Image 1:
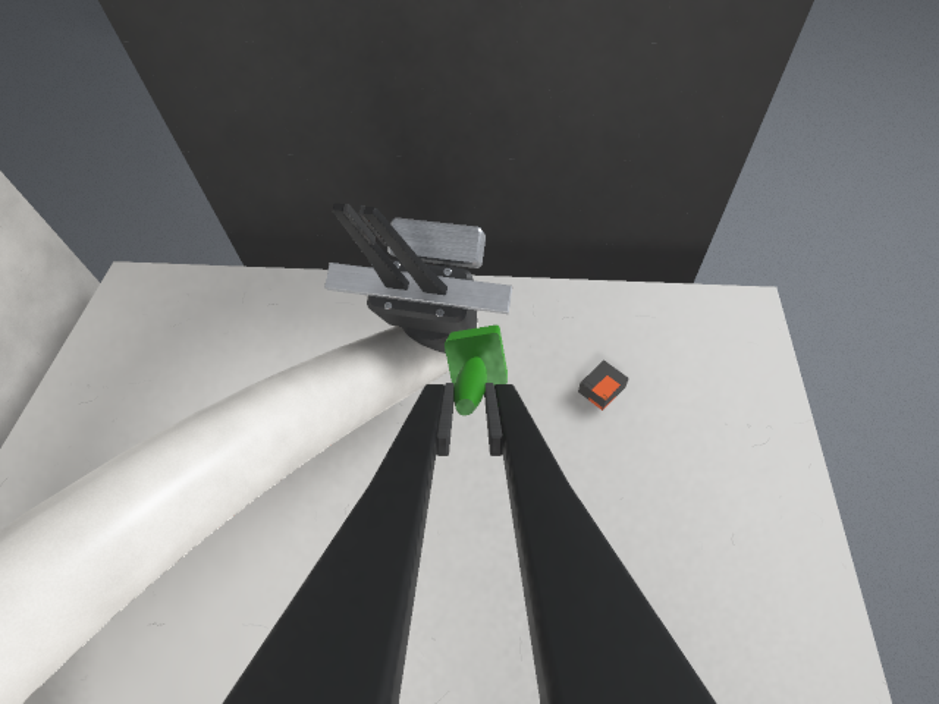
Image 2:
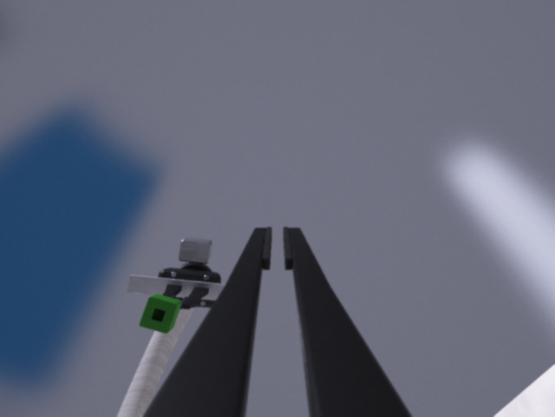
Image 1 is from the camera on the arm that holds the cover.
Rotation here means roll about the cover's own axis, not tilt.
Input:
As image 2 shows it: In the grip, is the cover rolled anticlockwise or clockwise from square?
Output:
Clockwise

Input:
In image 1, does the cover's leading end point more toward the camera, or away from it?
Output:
Away

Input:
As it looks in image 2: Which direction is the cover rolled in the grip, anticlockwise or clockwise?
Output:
Clockwise

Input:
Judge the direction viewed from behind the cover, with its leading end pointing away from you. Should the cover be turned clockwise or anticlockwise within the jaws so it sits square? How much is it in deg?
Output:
Clockwise, 10°
